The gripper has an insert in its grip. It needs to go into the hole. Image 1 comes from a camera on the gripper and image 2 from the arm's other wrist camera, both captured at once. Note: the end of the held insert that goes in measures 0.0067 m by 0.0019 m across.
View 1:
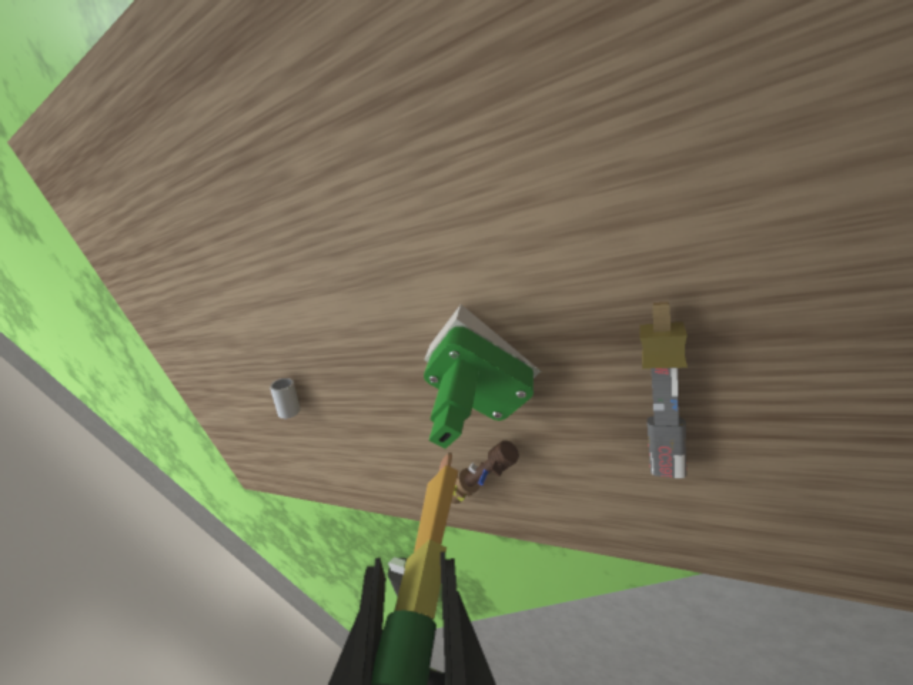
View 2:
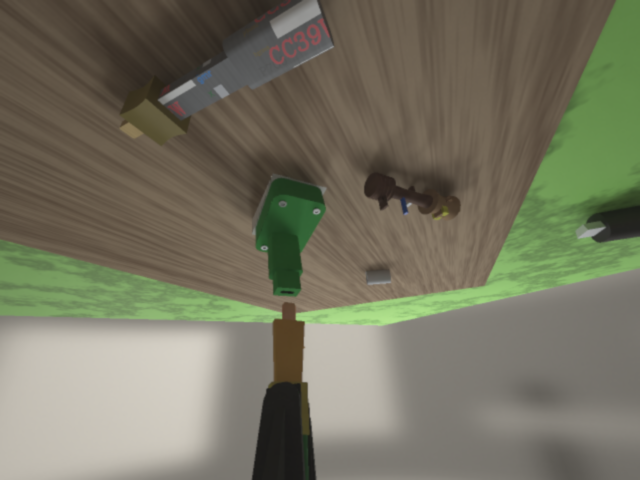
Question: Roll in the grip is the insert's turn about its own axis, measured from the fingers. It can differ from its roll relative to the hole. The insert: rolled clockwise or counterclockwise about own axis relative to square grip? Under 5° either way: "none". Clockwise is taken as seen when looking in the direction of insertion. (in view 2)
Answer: clockwise

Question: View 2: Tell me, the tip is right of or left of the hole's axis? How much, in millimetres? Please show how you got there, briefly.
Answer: Tip at (289, 303), hole at (287, 292)
Gap along the axis ≈ 7.5 mm
Pushed straight in, it lands at (287, 289)
Its miss has a component of 0.7 px right
Scale that way ≈ 1.98 px/mm
Offset = 0.7 / 1.98 = 0.4 mm
So: right, 0.4 mm

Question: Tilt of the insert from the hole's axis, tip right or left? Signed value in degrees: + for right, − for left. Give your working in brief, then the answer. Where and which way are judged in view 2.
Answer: Tip at (289, 303)
30 mm back along its center line: (288, 369)
If it were straight, that would be at (295, 368)
The difference has a component of 6.8 px left
At about 2.46 px/mm, that's 6.8 / 2.46 = 2.8 mm
Its tail end leans asin(2.8 / 30) = 5° that way, so its tip points right
So: 5

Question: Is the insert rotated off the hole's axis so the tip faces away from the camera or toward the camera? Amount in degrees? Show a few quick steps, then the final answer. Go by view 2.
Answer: If it were straight, the insert would be seen about 63° from end-on
It's seen about 63° from end-on
Its tail end leans 63 - 63 = 0°
So: 0°

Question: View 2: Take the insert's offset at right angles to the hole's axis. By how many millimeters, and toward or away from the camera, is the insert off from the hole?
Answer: 2.7 mm toward the camera.

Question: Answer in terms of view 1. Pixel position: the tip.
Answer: (447, 456)

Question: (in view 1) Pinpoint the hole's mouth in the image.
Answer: (444, 437)

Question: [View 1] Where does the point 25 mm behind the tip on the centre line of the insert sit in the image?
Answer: (433, 520)

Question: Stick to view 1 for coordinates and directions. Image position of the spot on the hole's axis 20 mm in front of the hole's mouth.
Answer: (432, 484)

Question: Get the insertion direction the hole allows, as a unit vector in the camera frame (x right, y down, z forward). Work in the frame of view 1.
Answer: [0.17, -0.61, 0.77]

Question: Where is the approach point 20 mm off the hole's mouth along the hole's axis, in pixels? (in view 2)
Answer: (290, 330)

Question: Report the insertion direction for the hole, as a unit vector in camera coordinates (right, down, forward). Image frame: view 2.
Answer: [-0.17, -0.76, 0.62]

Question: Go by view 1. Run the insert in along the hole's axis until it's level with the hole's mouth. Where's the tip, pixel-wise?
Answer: (451, 439)
